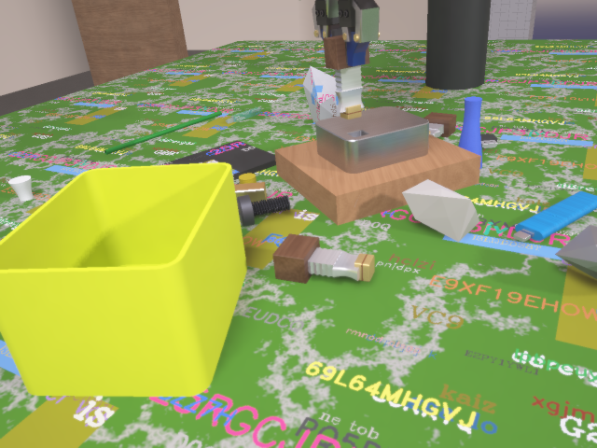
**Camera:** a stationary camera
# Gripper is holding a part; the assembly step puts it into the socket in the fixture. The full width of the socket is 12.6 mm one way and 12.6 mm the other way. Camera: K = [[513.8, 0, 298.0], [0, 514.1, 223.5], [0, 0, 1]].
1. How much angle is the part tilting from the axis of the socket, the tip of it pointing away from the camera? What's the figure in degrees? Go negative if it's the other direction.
-2.4

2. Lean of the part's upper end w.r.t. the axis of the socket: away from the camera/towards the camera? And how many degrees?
away, 2.4°

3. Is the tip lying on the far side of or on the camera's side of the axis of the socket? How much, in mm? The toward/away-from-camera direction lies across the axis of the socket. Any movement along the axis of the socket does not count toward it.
Can't tell exactly from this view: somewhere between 5.0 mm to the camera's side and 5.0 mm to the far side. A closer look or another angle would help.

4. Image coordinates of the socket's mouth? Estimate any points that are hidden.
[357, 133]

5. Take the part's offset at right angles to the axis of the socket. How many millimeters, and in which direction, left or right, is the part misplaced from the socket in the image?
4.8 mm, left

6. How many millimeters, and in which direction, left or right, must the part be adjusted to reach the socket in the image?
4.8 mm, right

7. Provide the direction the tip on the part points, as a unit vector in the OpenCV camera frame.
[0.11, 0.90, 0.43]

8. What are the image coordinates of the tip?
[350, 116]

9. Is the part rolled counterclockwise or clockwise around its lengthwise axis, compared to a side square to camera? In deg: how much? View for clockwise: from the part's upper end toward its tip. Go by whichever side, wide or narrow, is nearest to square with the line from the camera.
Hard to tell from this view: probably between 14.0° counterclockwise and 44.0° counterclockwise. A closer look or another angle would help.

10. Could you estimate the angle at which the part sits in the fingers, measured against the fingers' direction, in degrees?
0.0°

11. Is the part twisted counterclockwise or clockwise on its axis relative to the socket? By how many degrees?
Hard to tell from this view: somewhere between 21.0° clockwise and 8.0° counterclockwise. I'd look again from closer, or from another side.

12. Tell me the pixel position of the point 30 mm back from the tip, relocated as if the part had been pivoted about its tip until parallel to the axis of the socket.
[349, 76]

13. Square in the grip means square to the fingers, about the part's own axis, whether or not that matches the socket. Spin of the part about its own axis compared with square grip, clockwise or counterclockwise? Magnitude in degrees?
Unclear from this view: probably between 22.0° clockwise and 7.0° counterclockwise. I'd look again from closer, or from another side.

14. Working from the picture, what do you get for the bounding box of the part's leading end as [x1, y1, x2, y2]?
[340, 114, 361, 119]

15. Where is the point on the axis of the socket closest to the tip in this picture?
[357, 115]

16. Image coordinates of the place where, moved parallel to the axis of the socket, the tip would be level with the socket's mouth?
[351, 134]
